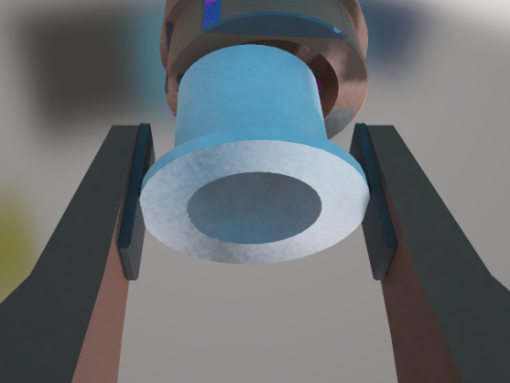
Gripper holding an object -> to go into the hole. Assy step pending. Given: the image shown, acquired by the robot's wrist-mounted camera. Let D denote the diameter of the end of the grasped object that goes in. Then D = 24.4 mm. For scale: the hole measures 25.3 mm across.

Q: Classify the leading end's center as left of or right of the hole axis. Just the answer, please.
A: Left
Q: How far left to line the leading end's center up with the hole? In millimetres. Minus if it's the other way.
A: -3.4
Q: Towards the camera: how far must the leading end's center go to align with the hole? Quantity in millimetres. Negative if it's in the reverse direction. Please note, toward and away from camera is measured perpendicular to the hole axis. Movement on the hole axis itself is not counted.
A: -0.5
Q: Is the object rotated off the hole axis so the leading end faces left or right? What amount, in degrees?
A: 1 deg left
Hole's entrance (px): (266, 94)
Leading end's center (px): (247, 95)
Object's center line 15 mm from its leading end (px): (251, 168)
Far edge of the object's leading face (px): (251, 138)
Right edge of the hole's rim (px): (338, 90)
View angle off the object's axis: 48 deg
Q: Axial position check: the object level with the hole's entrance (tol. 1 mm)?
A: Yes
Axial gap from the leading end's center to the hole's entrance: 0.6 mm
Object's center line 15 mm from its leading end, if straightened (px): (250, 166)
